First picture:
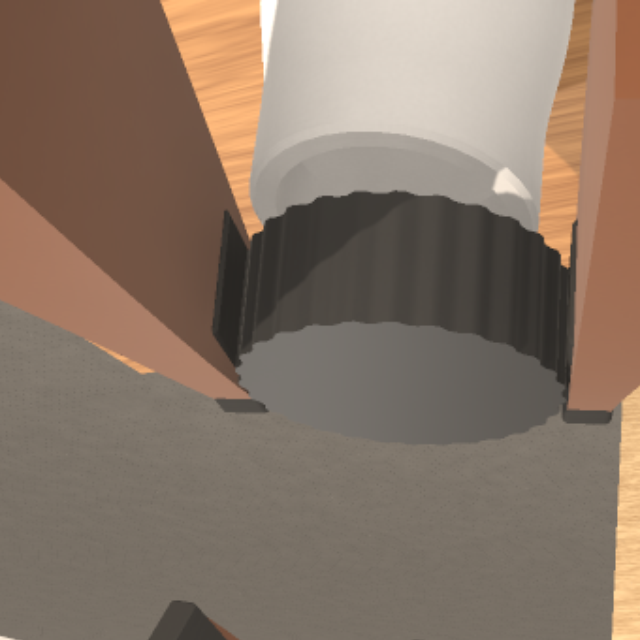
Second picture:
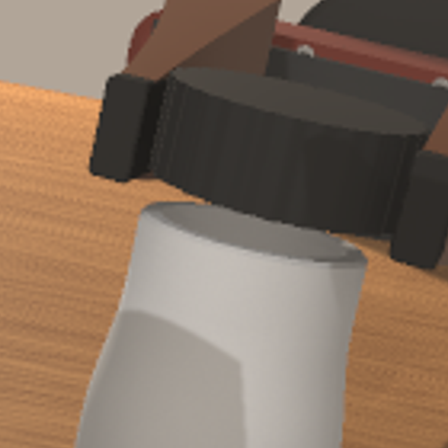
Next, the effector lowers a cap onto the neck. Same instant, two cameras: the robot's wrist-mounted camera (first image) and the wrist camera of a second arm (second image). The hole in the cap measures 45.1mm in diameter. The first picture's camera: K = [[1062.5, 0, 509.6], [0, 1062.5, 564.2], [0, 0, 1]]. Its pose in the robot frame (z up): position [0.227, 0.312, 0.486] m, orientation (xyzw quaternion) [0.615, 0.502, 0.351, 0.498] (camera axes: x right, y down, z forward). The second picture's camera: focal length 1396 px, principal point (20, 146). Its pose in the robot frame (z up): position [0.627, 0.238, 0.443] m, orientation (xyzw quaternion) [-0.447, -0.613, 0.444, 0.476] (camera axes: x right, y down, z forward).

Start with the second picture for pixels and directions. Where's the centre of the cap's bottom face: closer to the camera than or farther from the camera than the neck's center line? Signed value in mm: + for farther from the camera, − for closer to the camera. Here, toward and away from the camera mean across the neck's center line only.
-3
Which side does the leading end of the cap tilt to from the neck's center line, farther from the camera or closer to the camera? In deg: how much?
3° farther
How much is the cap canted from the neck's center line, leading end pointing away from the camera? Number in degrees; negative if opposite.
3
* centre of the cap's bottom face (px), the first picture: (410, 278)
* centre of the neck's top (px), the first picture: (394, 221)
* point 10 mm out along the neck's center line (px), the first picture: (388, 280)
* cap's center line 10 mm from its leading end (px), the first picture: (406, 339)
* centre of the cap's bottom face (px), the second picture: (275, 193)
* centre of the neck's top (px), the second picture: (253, 230)
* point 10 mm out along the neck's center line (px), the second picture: (264, 179)
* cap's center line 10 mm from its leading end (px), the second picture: (287, 142)
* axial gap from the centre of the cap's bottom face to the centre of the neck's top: 8 mm
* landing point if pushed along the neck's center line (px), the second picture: (266, 235)
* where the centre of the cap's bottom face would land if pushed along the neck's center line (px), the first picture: (415, 231)
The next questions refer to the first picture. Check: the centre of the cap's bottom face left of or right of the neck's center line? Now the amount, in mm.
3 mm right
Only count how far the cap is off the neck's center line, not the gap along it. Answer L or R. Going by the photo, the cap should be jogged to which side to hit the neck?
L
